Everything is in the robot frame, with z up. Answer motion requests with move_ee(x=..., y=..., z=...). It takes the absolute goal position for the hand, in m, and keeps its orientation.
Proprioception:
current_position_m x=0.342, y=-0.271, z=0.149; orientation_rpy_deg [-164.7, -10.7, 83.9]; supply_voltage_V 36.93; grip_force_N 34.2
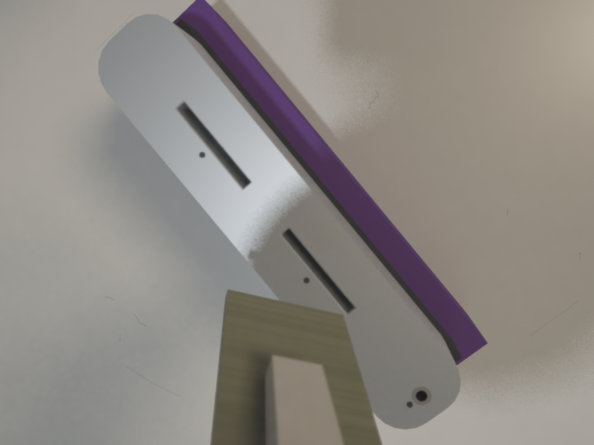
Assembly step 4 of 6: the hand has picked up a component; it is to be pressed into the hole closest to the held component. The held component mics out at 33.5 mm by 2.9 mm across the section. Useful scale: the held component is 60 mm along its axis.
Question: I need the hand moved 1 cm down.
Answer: move_ee(x=0.342, y=-0.271, z=0.139)
